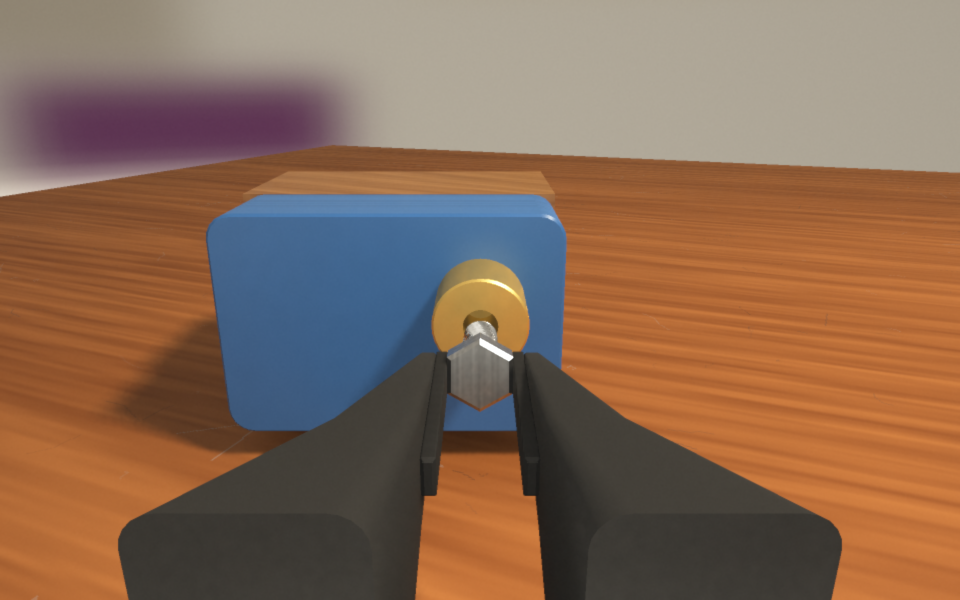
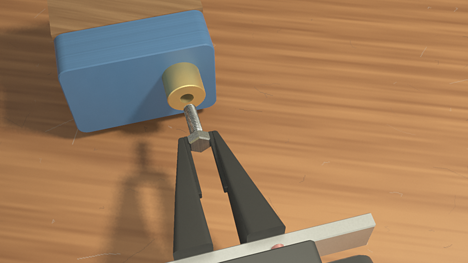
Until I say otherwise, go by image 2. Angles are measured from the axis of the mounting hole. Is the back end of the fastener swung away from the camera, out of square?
No
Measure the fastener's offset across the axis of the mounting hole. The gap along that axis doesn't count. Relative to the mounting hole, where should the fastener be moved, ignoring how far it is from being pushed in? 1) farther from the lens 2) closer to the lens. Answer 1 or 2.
1
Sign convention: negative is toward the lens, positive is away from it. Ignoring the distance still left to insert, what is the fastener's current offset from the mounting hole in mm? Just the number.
-0.7
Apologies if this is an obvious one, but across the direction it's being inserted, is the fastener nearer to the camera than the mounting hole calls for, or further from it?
nearer
